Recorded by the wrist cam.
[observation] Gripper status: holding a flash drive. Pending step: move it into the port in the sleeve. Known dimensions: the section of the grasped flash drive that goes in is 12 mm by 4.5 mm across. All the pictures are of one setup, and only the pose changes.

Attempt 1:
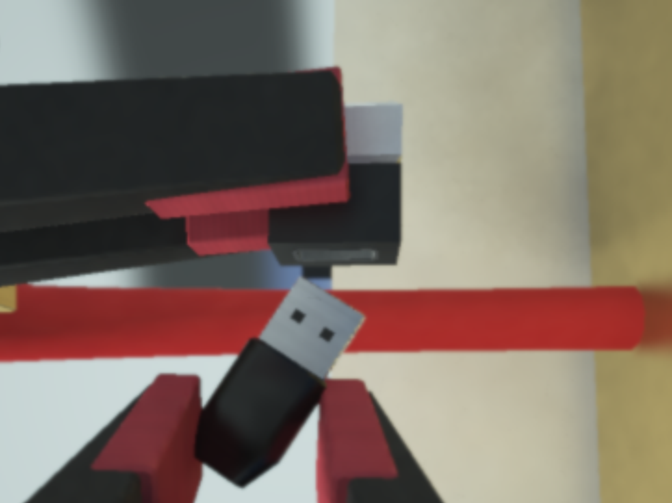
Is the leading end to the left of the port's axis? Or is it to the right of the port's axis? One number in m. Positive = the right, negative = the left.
-0.0004
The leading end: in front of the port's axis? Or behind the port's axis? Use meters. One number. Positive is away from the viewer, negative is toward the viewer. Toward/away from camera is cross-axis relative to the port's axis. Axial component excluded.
-0.0052
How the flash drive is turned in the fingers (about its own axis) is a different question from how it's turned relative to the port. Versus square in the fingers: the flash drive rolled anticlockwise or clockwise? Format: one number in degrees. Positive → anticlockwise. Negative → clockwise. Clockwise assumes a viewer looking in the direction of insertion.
+5
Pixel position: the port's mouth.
(335, 255)
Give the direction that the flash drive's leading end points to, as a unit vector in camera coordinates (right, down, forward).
[0.55, -0.83, 0.09]

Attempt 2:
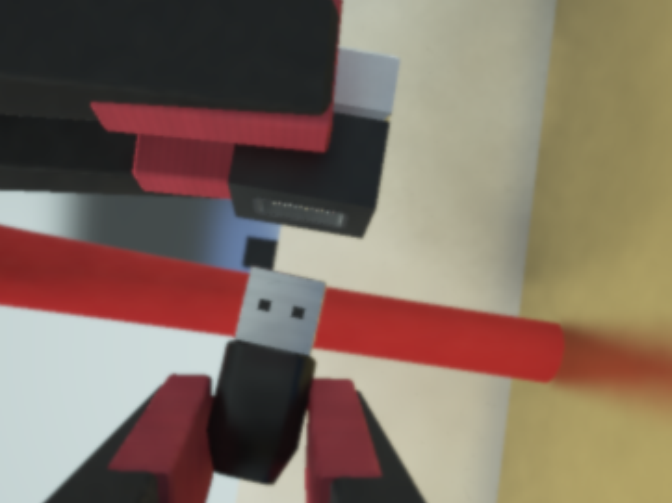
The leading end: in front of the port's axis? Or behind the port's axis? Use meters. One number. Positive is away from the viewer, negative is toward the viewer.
+0.0055
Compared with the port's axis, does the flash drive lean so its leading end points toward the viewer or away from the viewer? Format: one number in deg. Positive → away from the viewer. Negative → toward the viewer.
-1
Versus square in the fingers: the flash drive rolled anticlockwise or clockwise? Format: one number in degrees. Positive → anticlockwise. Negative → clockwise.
0
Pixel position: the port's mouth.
(300, 213)
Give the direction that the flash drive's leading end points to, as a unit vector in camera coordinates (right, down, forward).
[0.22, -0.97, 0.10]

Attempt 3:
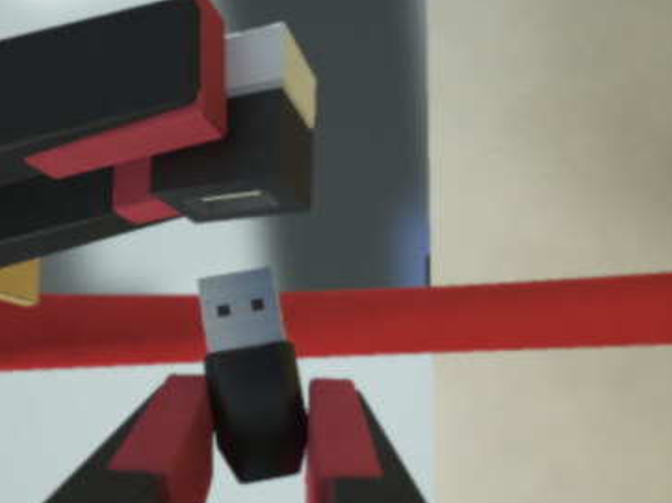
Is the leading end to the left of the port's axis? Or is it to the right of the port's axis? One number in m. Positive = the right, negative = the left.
+0.0012
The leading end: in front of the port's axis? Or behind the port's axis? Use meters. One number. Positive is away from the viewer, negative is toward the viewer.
+0.0039
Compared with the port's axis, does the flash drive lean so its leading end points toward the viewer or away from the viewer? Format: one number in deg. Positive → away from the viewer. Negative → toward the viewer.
0
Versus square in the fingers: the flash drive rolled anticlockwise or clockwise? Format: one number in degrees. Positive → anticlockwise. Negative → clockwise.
0
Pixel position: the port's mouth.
(232, 202)
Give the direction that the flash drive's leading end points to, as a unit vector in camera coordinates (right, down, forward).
[-0.18, -0.98, 0.11]

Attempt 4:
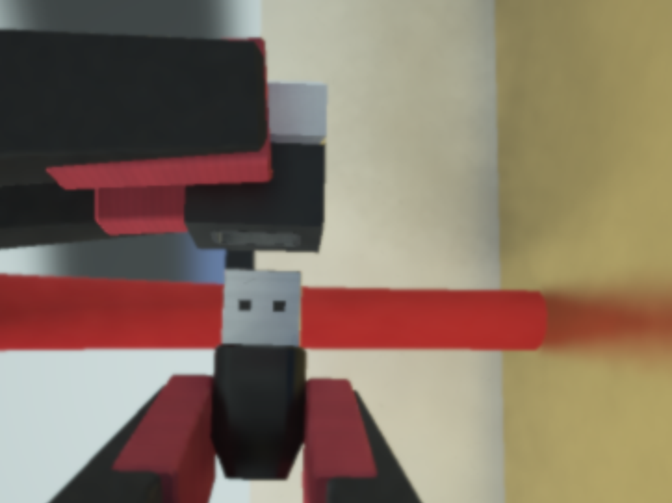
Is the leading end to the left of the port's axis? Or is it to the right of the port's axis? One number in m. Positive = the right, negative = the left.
+0.0014
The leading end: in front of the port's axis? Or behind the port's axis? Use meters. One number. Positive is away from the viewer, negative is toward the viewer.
-0.0005
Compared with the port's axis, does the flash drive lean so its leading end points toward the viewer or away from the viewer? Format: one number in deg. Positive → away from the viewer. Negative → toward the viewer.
0
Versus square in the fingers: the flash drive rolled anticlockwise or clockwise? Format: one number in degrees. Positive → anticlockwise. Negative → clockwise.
0
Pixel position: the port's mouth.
(256, 238)
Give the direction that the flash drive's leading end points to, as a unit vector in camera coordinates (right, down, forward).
[0.03, -0.99, 0.12]

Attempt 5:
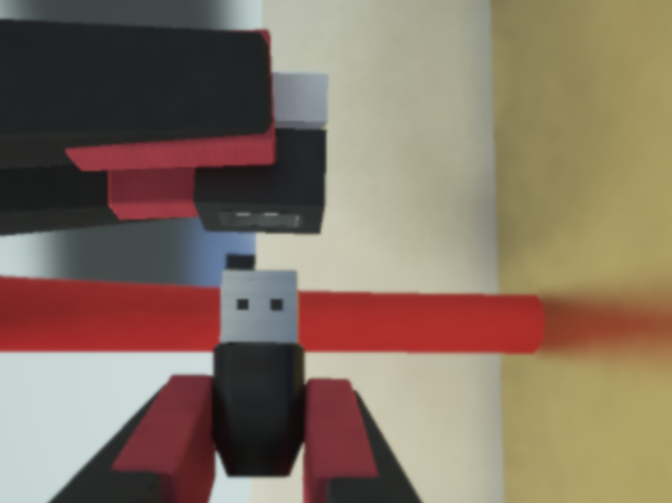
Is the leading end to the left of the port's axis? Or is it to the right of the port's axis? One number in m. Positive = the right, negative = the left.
+0.0001
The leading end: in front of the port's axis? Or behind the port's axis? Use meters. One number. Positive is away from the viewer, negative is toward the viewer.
-0.0038
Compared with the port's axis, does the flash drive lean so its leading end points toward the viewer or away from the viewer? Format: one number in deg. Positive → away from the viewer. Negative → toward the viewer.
+2
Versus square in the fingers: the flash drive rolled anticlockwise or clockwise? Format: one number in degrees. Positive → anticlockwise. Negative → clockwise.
-3
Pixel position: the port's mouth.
(261, 219)
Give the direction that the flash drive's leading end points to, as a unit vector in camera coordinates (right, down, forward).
[0.00, -0.99, 0.16]

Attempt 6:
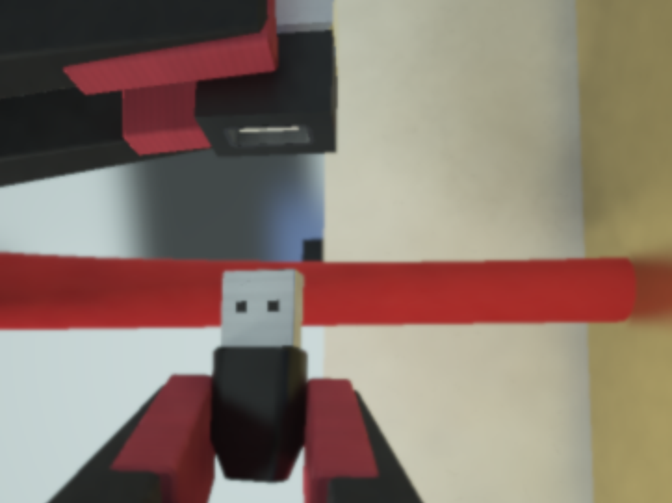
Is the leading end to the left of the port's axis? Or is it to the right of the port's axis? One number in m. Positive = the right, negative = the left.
-0.0002
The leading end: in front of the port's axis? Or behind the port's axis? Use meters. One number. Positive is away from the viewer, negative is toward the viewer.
-0.0001
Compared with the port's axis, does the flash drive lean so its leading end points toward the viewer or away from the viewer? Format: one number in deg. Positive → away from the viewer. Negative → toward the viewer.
-1
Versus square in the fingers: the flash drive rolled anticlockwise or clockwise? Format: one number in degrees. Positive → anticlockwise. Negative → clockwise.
+17
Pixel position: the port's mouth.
(269, 136)
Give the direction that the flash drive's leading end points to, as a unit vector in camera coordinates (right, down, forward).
[0.03, -1.00, 0.09]

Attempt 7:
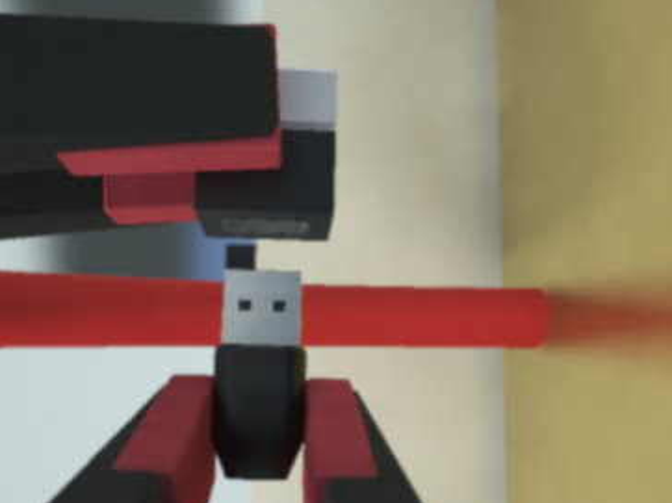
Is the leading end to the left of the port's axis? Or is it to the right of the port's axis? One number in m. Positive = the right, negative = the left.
0.0000
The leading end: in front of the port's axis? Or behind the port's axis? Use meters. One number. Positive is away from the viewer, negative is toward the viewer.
0.0000
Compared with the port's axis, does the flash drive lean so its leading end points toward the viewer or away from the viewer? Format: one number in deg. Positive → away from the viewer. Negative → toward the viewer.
0
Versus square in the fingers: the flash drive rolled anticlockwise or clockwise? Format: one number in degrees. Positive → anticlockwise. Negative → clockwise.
0
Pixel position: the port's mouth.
(265, 226)
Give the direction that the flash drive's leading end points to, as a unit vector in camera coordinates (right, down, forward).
[0.03, -0.99, 0.12]

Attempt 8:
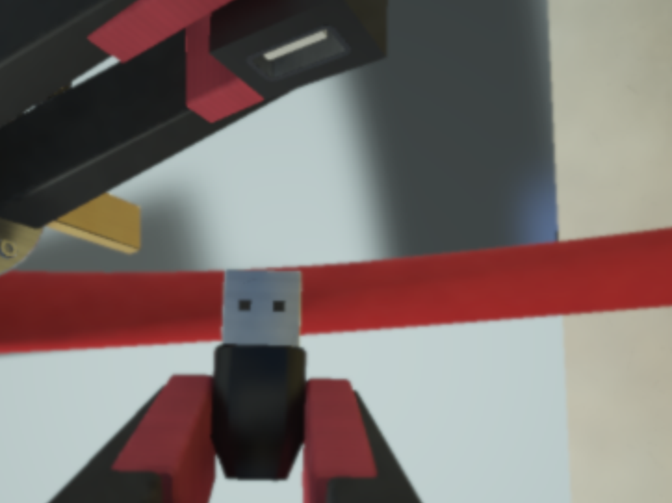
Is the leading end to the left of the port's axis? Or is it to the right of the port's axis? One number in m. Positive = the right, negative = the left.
-0.0040
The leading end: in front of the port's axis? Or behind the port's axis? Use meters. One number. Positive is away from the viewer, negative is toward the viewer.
+0.0142
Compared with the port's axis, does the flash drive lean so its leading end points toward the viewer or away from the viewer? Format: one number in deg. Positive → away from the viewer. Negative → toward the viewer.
0
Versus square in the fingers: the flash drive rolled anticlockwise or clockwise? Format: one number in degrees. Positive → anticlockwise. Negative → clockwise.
0
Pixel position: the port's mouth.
(297, 55)
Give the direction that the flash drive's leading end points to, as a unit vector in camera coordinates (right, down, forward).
[0.03, -0.99, 0.11]
